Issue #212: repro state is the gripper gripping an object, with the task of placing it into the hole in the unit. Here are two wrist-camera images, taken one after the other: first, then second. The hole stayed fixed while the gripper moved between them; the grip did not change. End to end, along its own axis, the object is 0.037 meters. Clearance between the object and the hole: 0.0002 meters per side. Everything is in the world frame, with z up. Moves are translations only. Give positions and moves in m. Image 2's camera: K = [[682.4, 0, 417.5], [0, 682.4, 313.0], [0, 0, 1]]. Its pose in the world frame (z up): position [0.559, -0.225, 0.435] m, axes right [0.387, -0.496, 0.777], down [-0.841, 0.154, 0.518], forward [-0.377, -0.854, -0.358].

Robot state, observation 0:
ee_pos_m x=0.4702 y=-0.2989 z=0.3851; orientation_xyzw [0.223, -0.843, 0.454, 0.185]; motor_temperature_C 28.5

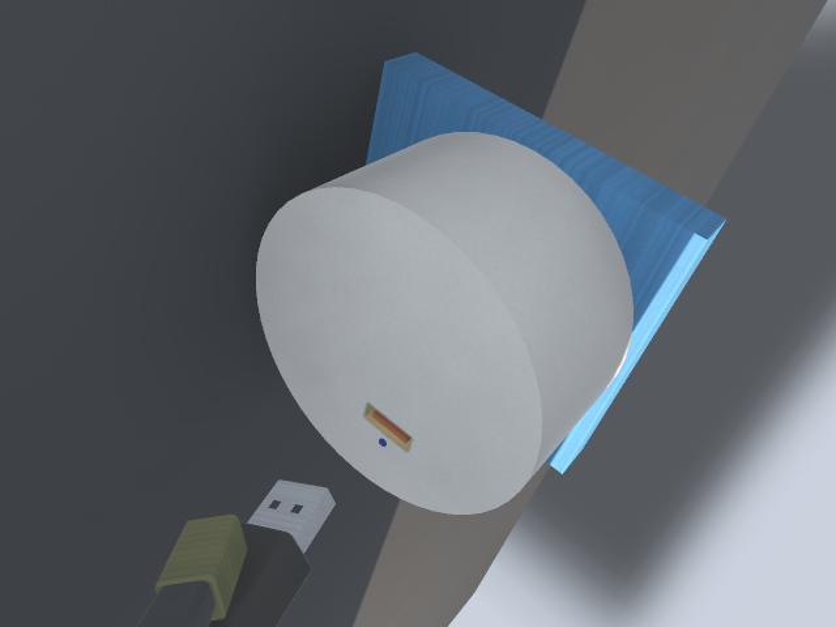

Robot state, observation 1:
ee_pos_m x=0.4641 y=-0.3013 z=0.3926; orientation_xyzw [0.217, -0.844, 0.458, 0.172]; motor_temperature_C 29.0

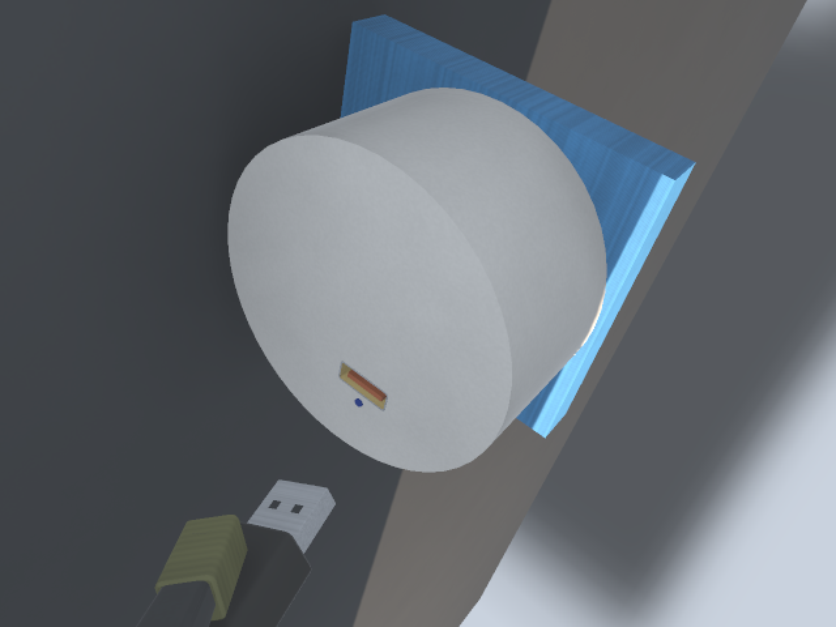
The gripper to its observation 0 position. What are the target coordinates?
x=0.4702 y=-0.2989 z=0.3851
